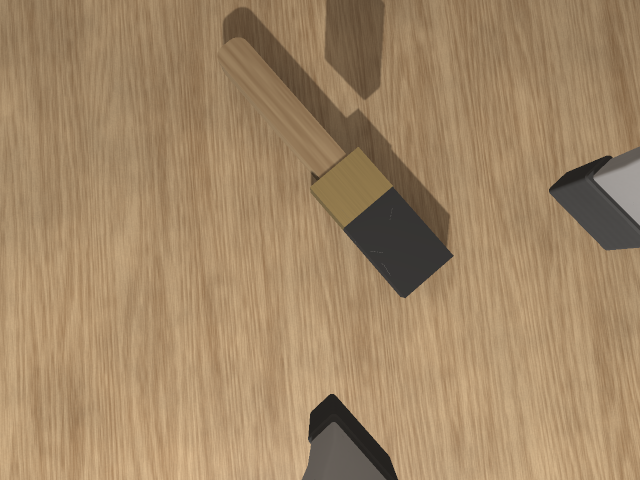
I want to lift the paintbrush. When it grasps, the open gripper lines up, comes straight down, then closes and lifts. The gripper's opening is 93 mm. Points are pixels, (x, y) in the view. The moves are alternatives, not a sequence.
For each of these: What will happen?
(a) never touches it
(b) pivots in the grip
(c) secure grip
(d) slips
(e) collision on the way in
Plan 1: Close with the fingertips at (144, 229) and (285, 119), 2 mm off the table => e
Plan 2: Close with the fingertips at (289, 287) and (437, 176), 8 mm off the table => c
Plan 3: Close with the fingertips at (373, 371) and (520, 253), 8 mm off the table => a
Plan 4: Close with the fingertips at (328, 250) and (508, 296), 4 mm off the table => d
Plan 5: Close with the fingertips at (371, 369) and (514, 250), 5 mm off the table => a
